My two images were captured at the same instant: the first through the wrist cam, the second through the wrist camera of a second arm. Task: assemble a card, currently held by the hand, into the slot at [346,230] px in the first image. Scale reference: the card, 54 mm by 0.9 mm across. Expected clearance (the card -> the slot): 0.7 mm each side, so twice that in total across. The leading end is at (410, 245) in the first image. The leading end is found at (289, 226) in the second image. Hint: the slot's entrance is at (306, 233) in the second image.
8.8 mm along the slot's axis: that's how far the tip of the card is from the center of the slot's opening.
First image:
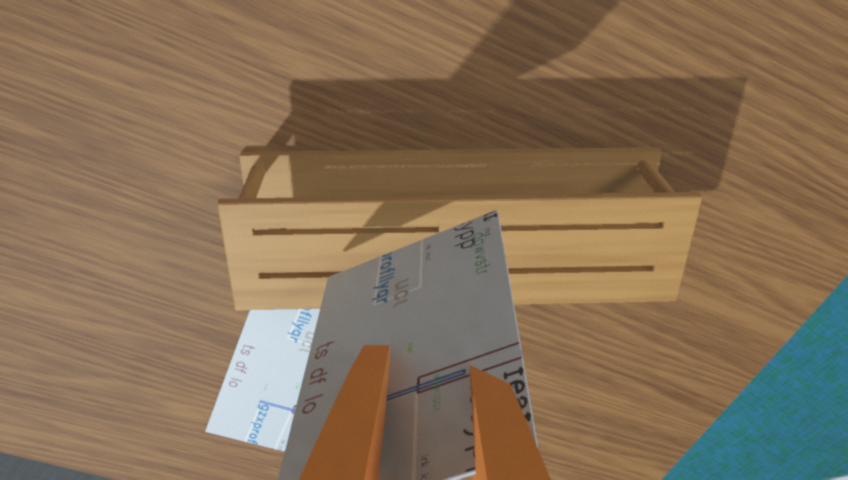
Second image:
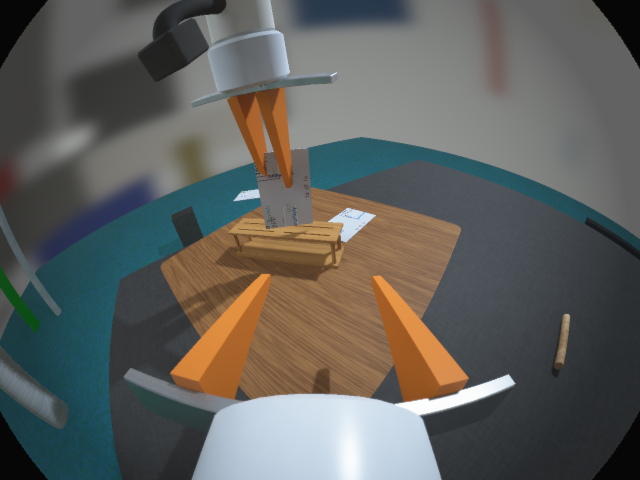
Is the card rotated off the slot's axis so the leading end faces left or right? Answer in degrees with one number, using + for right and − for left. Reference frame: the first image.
4
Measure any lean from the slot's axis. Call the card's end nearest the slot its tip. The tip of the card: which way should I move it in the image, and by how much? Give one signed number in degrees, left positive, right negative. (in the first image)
4°
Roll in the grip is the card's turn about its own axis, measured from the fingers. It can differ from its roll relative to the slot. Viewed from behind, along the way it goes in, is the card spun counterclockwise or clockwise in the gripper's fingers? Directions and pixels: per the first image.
counterclockwise
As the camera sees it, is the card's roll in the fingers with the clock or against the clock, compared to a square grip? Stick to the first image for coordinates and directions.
against the clock
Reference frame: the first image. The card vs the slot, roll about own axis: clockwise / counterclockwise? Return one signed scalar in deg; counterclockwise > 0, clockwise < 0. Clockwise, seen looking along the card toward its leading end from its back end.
26
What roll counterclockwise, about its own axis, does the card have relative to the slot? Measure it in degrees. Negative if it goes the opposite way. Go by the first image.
26
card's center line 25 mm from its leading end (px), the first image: (407, 295)
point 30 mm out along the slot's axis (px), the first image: (340, 288)
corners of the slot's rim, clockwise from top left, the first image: (252, 228), (438, 225), (438, 232), (253, 235)
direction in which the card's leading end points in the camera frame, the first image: [0.02, -0.51, 0.86]
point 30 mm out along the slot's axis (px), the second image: (302, 209)
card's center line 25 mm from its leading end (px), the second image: (286, 206)
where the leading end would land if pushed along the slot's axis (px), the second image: (290, 232)
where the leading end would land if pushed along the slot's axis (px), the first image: (409, 229)
